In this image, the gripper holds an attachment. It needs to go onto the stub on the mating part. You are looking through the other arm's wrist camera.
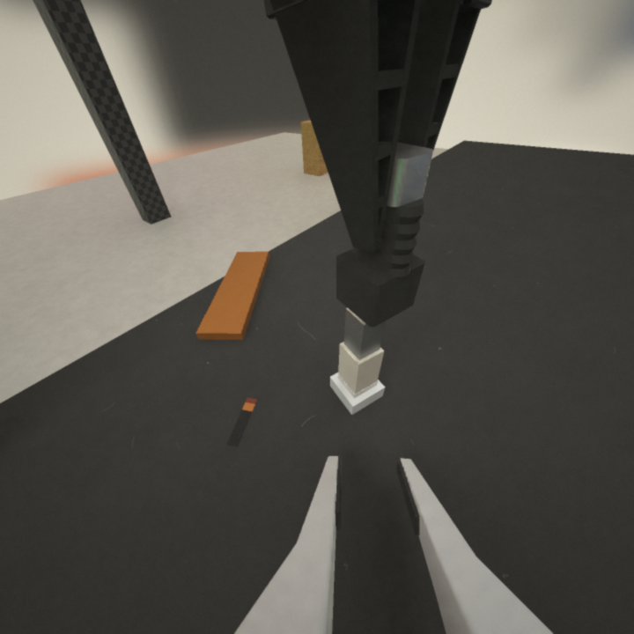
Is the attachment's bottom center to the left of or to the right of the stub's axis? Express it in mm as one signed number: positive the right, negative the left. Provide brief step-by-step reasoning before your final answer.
Bottom at x=373, y=300, stub at x=366, y=311
Gap along the axis ≈ 15.4 mm
Pushed straight on, it lands at x=370, y=323
Its miss has a component of 5.7 px to the right
Scale that way ≈ 1.87 px/mm
Offset = 5.7 / 1.87 = 3.0 mm
=> 3.0
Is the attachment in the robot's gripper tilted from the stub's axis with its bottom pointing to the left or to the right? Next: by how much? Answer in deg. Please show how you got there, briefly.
Bottom at x=373, y=300
30 mm back along its center line: x=381, y=244
If it were straight, that would be at x=382, y=244
The difference has a component of 1.1 px to the left
At about 2.5 px/mm, that's 1.1 / 2.5 = 0.4 mm
Its top leans asin(0.4 / 30) = 1° that way, so its bottom points to the right
=> 1 degree right
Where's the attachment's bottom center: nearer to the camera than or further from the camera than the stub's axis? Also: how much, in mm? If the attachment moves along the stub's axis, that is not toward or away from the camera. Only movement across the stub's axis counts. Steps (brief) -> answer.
Bottom at x=373, y=300, stub at x=366, y=311
Gap along the axis ≈ 15.4 mm
Pushed straight on, it lands at x=370, y=323
Its miss has a component of 11.5 px nearer to the camera
Scale that way ≈ 1.24 px/mm
Offset = 11.5 / 1.24 = 9.3 mm
=> 9.3 mm nearer
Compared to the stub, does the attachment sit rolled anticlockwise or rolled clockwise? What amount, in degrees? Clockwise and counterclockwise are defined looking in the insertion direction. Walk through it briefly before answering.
Across its bottom, its midline runs from x=355, y=287 to x=394, y=316
Matched to the stub, that would run from x=356, y=286 to x=393, y=316
So it's rolled about 2° anticlockwise
=> 2 degrees anticlockwise
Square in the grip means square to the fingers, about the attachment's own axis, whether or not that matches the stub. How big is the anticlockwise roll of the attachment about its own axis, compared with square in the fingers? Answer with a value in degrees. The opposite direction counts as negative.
-18
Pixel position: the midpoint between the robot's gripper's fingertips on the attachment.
x=382, y=234
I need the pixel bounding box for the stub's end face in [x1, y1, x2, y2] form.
[346, 298, 387, 325]
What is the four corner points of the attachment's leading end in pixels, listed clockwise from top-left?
x=334, y=297, x=375, y=277, x=415, y=304, x=371, y=329
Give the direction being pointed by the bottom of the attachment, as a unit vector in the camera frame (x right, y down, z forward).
[0.06, 0.71, 0.71]
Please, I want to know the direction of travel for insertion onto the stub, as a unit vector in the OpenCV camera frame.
[0.04, 0.72, 0.70]
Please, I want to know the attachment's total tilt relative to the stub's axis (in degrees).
1
